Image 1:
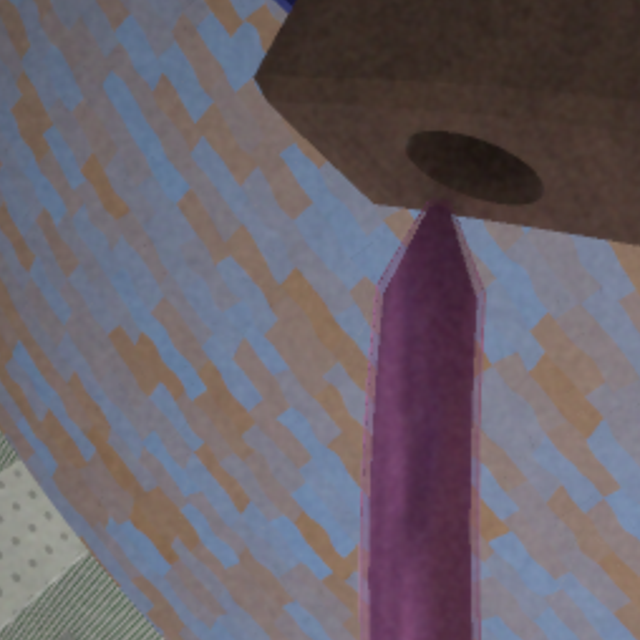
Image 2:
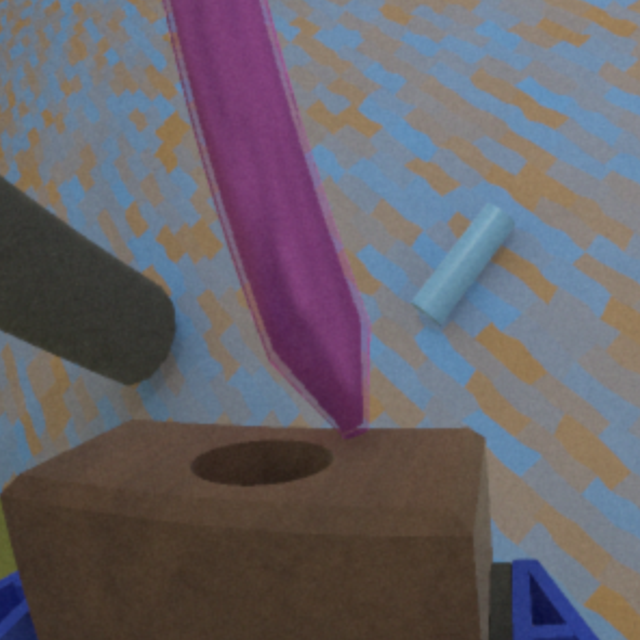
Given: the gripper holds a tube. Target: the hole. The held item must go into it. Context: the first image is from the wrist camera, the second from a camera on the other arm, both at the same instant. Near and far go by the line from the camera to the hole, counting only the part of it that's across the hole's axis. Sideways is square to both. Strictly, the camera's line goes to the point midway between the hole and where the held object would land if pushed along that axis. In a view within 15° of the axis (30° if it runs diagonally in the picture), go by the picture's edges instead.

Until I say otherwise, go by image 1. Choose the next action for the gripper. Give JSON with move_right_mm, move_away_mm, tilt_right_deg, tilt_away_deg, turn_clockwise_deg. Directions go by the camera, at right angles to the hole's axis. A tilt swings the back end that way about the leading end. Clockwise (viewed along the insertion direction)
{"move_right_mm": 1.9, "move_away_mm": -11.2, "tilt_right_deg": -14, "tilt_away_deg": 11, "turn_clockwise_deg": 0}
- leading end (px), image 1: (439, 204)
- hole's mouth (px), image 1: (473, 170)
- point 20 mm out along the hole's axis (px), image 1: (400, 368)
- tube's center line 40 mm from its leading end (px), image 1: (419, 588)
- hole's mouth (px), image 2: (261, 460)
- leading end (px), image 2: (355, 433)
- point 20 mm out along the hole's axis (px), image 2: (245, 253)
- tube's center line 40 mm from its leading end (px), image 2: (233, 77)
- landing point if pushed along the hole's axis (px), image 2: (356, 438)
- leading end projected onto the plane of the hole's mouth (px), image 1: (441, 199)

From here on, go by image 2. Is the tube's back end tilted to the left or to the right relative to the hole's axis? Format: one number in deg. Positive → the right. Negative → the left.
-17

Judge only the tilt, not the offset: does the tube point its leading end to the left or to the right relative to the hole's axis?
right
